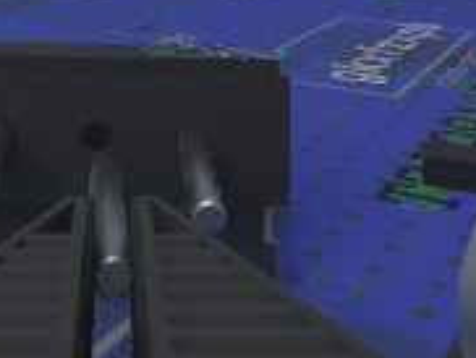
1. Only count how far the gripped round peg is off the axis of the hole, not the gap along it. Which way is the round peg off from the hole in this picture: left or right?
right
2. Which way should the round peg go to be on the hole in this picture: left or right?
left
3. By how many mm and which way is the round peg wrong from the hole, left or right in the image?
2 mm right
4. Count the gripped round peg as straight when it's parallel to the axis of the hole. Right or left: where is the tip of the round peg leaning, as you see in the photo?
left
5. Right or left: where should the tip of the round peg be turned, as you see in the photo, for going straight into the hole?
right
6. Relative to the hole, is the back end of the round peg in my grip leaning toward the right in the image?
Yes
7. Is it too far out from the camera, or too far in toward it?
Too far out from the camera, 2 mm.
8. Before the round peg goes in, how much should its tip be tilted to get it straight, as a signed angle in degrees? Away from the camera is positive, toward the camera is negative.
-6°
